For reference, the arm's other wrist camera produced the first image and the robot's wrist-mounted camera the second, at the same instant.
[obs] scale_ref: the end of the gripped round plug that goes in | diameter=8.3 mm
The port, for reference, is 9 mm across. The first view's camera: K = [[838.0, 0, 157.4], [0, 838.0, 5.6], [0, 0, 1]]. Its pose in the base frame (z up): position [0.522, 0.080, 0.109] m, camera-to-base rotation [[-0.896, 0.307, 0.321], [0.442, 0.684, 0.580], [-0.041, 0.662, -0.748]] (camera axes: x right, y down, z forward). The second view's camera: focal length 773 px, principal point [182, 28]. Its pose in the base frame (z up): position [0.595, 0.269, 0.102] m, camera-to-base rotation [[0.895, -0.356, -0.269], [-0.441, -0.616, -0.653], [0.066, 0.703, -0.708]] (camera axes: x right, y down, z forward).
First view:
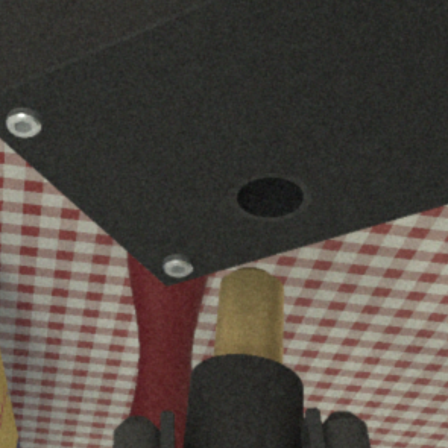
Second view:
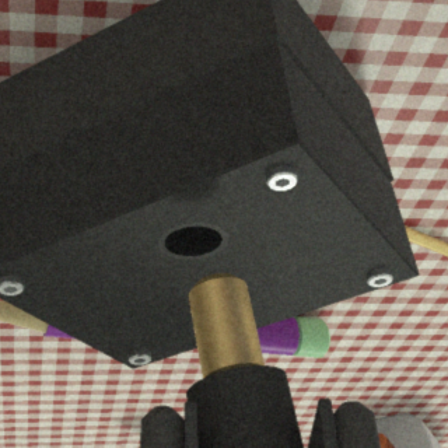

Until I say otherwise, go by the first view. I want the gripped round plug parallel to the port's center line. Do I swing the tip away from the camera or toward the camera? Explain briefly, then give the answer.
If it were straight, the gripped round plug would be seen about 60° from end-on
It's seen about 56° from end-on
Its tail end leans 60 - 56 = 4° toward the camera, so its tip points away from the camera
Answer: toward

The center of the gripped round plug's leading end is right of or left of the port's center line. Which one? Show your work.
Tip at [252, 280], port at [270, 197]
Gap along the axis ≈ 9.5 mm
Pushed straight in, it lands at [249, 218]
Its miss has a component of 22.0 px left
Scale that way ≈ 7.35 px/mm
Offset = 22.0 / 7.35 = 3.0 mm
Answer: left

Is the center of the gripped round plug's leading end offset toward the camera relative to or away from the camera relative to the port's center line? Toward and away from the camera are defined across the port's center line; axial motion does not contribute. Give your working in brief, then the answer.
The first view: tip at [252, 280], port at [270, 197]
The second view: tip at [216, 282], port at [193, 241]
Let g be the gap along the axis, d the offset away from the first view's camera, and s the offset to the right in the first view
s ≈ -3.0 mm
In the first view it looks 10.4 mm out along the axis: 0.81 g + 0.58 d + 0.01 s = 10.4
In the second view it looks 5.9 mm out along the axis: 0.87 g - 0.49 d + 0.03 s = 5.9
Solving: g = 9.5 mm, d = 4.7 mm
Answer: away

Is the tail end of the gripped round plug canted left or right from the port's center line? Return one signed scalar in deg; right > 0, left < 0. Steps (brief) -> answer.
Tip at [252, 280]
20 mm back along its center line: [243, 435]
If it were straight, that would be at [259, 441]
The difference has a component of 15.8 px left
At about 8.95 px/mm, that's 15.8 / 8.95 = 1.8 mm
Its tail end leans asin(1.8 / 20) = 5° that way, so its tip points right
Answer: -5

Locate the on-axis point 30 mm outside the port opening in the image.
[286, 428]

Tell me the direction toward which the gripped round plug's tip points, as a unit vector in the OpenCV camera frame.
[0.14, -0.62, 0.77]

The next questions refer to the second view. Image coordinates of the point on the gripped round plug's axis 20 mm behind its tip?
[246, 435]

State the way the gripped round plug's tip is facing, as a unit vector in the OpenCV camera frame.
[-0.16, -0.73, 0.66]

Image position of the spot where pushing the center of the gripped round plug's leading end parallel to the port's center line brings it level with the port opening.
[209, 223]

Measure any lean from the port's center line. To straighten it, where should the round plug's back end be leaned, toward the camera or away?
It should be leaned toward the camera.

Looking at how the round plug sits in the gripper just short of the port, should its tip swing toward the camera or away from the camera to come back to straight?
Its tip should swing 3° away from the camera.
